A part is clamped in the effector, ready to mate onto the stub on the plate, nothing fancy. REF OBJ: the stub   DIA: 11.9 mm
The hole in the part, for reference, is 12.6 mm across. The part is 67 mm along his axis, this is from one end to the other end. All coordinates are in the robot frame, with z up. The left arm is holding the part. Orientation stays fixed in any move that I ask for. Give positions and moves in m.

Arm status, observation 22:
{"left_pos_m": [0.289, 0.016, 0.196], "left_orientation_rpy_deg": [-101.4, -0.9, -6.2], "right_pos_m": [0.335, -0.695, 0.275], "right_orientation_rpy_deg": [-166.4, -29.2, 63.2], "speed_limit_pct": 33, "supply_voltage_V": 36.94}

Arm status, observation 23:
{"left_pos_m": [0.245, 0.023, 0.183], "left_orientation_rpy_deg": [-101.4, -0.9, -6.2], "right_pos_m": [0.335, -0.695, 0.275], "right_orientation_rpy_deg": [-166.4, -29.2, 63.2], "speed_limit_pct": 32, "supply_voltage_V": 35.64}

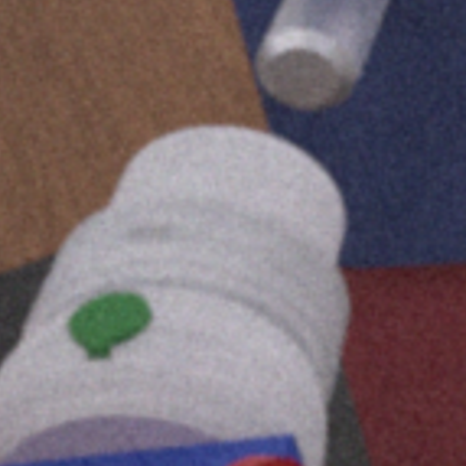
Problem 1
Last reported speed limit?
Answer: 32%

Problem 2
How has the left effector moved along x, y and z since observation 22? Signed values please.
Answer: [-0.044, 0.007, -0.013]

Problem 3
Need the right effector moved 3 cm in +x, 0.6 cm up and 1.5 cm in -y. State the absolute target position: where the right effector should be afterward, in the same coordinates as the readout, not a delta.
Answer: [0.365, -0.710, 0.281]
